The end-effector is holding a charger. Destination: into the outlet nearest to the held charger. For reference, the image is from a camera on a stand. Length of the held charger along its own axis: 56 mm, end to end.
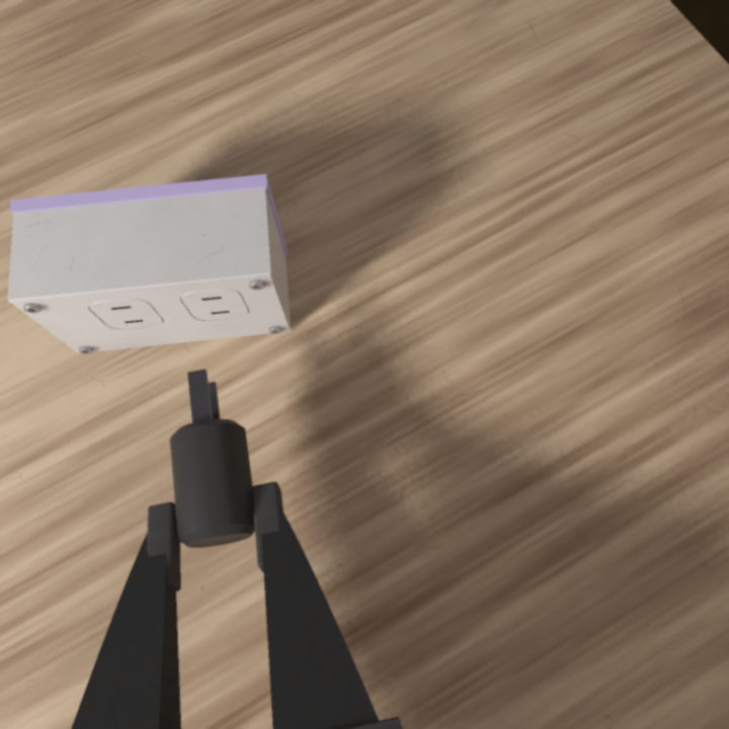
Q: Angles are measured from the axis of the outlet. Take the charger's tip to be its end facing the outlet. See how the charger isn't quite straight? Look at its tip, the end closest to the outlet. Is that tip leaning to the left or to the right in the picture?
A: Left
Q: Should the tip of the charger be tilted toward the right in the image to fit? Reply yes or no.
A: yes
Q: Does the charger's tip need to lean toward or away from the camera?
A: It needs to lean toward the camera.
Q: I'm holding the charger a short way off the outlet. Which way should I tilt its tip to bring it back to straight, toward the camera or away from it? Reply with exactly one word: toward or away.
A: toward
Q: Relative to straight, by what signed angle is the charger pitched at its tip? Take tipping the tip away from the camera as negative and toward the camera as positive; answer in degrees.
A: -4°
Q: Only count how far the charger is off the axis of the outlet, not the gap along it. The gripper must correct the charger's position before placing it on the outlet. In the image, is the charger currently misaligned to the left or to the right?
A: To the left
